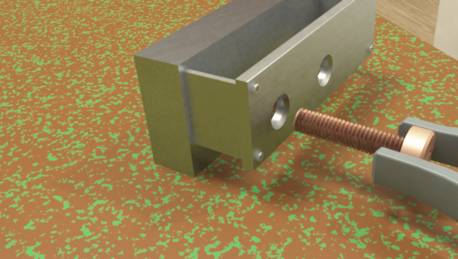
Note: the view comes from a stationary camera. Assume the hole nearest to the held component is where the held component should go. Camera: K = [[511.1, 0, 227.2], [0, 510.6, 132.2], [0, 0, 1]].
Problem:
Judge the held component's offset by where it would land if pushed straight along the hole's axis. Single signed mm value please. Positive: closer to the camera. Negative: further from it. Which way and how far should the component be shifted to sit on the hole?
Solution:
8.9

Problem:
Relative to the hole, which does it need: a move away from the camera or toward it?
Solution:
toward

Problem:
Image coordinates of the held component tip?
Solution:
(298, 119)

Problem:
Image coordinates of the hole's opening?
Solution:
(280, 111)

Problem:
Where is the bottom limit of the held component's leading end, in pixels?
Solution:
(295, 131)

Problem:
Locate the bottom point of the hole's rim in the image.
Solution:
(276, 125)

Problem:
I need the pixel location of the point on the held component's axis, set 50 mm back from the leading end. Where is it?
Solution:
(402, 150)

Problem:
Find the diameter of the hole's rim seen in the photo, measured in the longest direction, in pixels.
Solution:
28 px

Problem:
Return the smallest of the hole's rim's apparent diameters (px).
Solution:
12 px

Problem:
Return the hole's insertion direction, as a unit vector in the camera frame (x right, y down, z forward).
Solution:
[-0.82, -0.25, 0.52]

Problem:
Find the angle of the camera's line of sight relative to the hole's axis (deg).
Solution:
64°

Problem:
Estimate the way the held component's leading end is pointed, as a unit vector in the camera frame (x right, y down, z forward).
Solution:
[-0.83, -0.28, 0.49]

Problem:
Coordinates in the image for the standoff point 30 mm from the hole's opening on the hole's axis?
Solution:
(339, 127)

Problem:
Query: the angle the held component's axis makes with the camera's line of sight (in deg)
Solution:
68°

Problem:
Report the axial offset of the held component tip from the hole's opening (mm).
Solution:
6.0 mm

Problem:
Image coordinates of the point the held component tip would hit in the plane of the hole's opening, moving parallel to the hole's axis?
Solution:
(287, 116)
